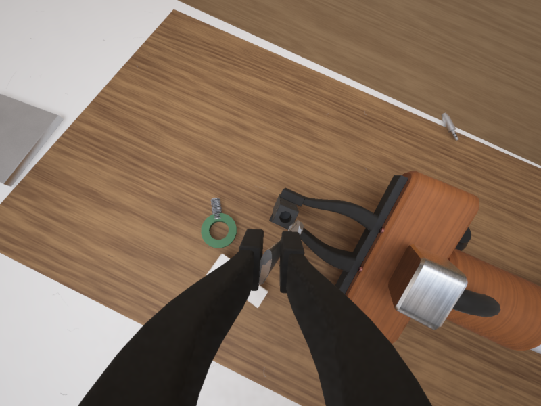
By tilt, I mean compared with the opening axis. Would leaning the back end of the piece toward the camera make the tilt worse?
Yes
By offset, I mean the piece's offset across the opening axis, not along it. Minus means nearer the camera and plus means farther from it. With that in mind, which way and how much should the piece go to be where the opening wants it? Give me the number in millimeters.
-7.4 mm
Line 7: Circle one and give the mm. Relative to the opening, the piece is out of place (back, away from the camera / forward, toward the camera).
Back, away from the camera, 7.4 mm
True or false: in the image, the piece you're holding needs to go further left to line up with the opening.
True
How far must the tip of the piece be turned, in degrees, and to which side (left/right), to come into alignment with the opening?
12 degrees, left
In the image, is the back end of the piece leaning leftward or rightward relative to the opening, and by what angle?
Leftward, 12°
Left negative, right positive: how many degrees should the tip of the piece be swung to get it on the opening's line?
-12°
